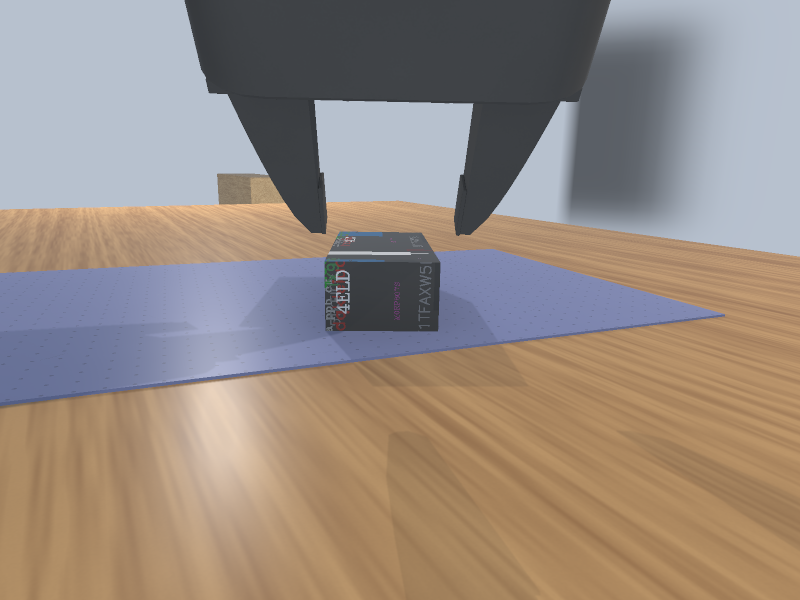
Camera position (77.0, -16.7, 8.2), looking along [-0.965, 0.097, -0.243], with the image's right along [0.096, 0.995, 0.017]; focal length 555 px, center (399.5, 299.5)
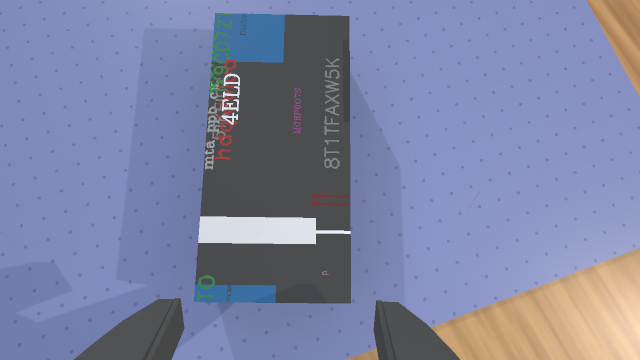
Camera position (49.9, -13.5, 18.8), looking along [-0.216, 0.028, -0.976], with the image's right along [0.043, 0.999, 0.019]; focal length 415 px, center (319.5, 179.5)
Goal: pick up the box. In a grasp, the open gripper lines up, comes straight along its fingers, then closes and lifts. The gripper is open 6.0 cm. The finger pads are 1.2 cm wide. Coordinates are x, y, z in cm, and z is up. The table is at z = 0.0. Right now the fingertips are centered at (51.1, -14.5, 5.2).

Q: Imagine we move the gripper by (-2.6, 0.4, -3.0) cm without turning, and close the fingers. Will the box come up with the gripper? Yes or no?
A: No

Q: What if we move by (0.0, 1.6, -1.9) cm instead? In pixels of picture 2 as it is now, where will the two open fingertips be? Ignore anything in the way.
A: (244, 305) and (412, 307)

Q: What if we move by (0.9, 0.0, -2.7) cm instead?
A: (204, 332) and (365, 334)
